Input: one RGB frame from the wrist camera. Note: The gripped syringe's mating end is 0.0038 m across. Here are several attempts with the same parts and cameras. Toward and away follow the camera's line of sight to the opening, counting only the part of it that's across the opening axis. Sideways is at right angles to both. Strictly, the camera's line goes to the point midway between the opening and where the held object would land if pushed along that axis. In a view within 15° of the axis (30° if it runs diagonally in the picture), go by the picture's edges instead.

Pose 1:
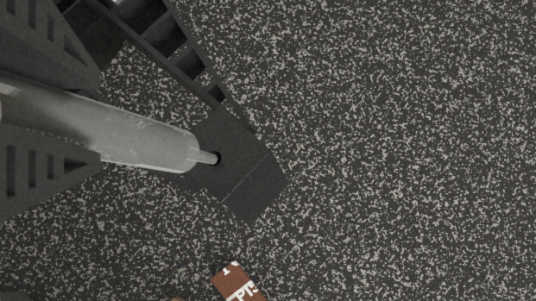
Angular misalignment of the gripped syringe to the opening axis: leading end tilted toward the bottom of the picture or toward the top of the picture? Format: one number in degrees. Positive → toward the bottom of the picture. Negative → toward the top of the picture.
-12.9
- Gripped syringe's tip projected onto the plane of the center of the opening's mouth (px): (215, 162)
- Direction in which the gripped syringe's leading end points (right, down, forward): [0.18, 0.00, 0.98]

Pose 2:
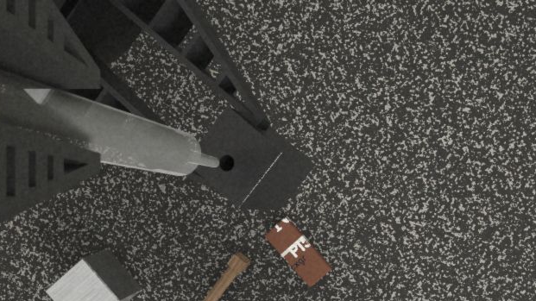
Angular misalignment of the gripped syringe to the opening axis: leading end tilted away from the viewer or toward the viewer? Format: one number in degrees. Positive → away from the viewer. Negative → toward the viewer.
-0.5
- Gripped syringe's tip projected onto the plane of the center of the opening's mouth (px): (218, 163)
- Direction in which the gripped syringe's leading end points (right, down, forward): [0.19, 0.02, 0.98]

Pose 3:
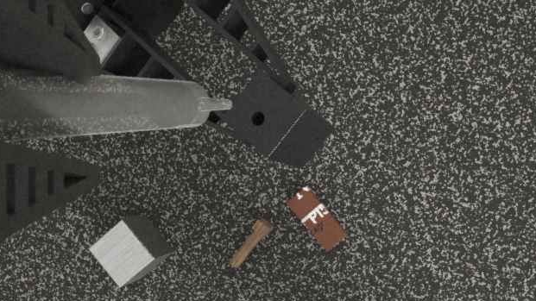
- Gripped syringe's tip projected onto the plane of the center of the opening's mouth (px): (265, 121)
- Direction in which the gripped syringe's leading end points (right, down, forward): [0.27, -0.22, 0.94]

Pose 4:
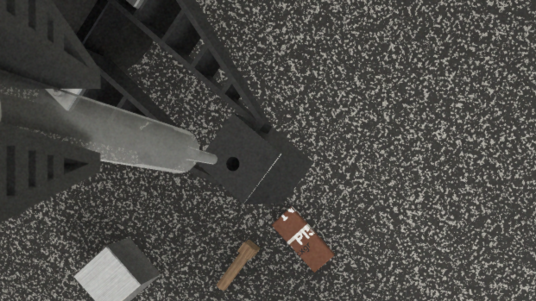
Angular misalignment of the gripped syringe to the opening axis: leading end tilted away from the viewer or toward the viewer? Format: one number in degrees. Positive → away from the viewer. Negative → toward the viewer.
+1.6
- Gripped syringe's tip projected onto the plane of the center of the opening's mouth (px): (243, 164)
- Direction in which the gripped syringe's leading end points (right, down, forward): [0.18, 0.00, 0.98]

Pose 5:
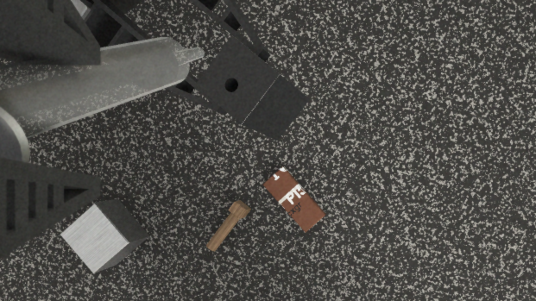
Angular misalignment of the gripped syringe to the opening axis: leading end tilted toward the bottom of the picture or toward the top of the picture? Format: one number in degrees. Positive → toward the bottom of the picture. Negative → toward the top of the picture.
-25.5
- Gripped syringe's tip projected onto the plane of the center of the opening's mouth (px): (241, 79)
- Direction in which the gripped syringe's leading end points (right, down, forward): [0.14, -0.43, 0.89]
